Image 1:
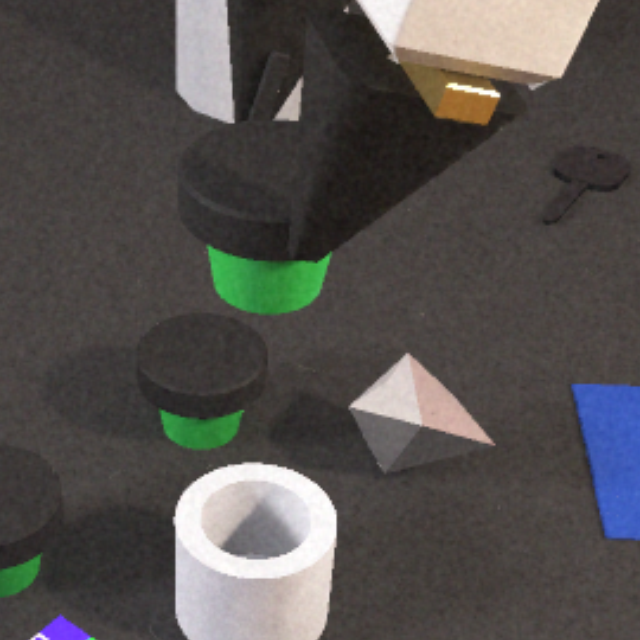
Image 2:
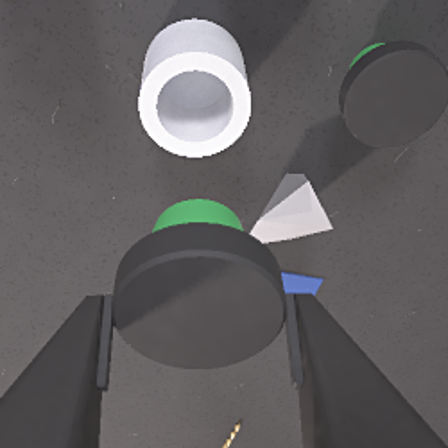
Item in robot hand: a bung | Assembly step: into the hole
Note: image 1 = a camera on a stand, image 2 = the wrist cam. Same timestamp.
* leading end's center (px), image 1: (267, 281)
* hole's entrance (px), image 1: (255, 518)
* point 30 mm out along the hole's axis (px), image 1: (260, 433)
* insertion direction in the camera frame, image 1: [0.01, 0.74, 0.67]
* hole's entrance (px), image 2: (195, 108)
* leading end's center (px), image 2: (198, 235)
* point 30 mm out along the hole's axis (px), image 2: (195, 148)
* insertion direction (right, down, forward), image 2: [-0.01, -0.66, 0.75]
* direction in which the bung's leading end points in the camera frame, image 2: [-0.01, -0.66, 0.75]
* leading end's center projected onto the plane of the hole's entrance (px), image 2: (195, 107)
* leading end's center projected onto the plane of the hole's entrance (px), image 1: (255, 518)
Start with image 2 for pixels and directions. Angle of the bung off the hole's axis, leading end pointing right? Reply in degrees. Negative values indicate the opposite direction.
0
